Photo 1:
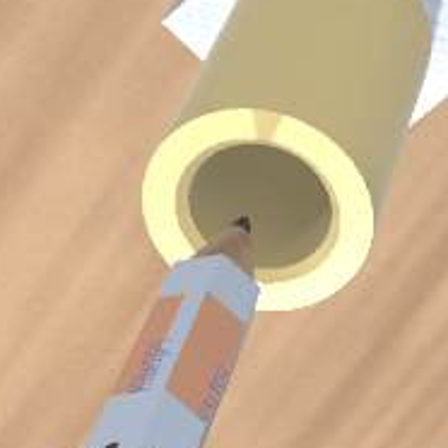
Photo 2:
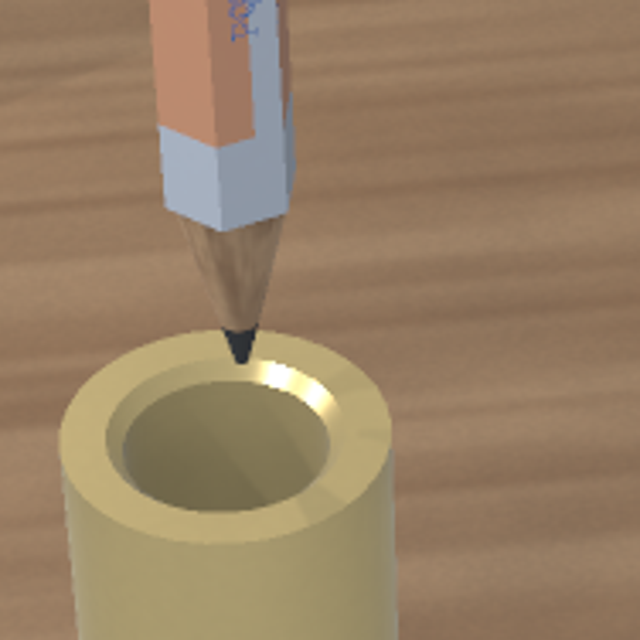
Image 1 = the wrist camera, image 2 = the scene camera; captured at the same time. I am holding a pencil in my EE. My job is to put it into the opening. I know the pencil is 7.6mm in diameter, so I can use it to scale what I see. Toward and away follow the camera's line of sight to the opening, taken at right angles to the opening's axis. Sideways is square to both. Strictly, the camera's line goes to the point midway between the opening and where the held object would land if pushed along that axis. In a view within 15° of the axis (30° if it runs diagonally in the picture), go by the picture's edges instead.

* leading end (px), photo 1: (244, 220)
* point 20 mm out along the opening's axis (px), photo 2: (205, 133)
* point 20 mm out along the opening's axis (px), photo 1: (202, 343)

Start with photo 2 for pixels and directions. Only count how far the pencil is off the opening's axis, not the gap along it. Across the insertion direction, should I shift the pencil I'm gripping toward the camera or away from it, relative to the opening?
I should shift it toward the camera.

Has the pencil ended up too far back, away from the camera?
Yes
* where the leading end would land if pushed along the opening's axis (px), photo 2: (245, 420)
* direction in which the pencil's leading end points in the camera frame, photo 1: [0.00, -0.52, 0.86]
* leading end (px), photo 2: (242, 360)
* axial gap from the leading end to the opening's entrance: 4.2 mm
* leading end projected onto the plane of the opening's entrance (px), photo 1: (255, 195)
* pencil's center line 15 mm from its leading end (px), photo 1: (201, 320)
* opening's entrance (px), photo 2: (225, 434)
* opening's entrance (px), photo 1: (258, 212)

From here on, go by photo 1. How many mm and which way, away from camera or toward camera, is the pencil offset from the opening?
1.4 mm toward the camera.

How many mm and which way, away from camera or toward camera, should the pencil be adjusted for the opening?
1.4 mm away from the camera.
